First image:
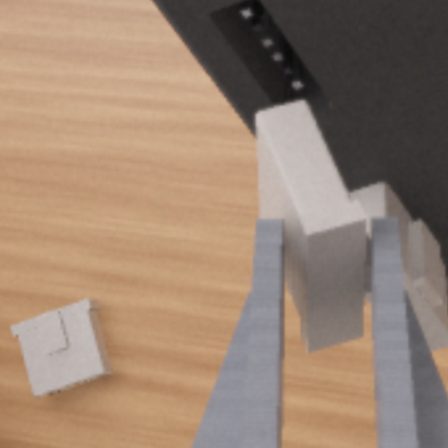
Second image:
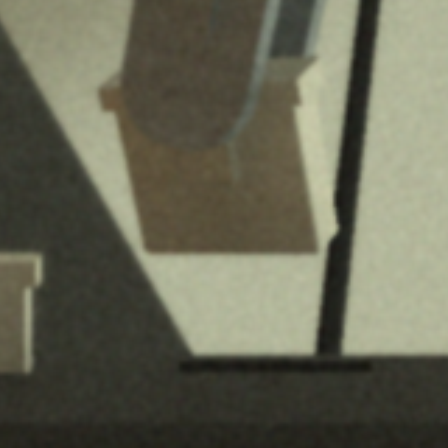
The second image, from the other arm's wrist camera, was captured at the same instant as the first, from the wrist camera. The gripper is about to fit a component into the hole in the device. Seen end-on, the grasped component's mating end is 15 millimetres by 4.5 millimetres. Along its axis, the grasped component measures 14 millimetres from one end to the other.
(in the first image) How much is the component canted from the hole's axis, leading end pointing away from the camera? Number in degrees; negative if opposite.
-3
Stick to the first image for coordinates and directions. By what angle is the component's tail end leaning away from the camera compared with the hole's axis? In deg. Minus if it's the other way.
+3
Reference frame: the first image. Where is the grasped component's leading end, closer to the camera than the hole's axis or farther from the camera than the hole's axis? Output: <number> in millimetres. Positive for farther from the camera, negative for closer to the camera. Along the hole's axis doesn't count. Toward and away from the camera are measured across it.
+3
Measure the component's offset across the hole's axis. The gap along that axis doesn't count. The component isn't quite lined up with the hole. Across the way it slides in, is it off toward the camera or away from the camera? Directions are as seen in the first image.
away
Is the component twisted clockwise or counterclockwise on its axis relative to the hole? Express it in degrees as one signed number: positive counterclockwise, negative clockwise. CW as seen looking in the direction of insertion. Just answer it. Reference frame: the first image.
-26
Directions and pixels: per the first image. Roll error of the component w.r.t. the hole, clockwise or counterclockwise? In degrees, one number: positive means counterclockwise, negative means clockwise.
-26
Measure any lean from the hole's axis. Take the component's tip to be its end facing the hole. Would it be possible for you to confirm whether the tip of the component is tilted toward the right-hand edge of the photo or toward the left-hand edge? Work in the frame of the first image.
It is tilted toward the left-hand edge.
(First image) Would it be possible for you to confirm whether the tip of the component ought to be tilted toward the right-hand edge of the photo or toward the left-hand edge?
It ought to be tilted toward the right-hand edge.
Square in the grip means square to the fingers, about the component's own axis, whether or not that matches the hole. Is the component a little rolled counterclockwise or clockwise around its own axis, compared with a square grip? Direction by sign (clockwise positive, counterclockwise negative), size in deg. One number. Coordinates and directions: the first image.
+1
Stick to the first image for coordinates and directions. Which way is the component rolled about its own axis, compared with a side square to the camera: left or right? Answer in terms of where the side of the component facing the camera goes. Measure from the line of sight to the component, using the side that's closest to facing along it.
right
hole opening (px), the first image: [272, 61]
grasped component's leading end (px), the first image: [281, 160]
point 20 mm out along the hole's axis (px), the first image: [269, 232]
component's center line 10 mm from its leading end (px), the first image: [319, 248]
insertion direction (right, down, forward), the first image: [0.00, -0.69, 0.72]
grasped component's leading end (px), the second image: [240, 243]
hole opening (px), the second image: [274, 366]
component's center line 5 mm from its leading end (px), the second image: [229, 185]
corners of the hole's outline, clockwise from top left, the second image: [176, 360], [369, 360], [376, 372], [177, 372]
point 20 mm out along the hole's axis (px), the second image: [276, 111]
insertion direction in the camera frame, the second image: [0.00, 0.99, 0.12]
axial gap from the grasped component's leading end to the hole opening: 10 mm
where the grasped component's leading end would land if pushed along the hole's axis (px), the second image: [239, 365]
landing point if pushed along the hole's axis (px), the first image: [282, 82]
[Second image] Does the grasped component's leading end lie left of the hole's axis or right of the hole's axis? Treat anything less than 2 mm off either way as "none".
left
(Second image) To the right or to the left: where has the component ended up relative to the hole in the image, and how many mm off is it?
To the left, 3 mm
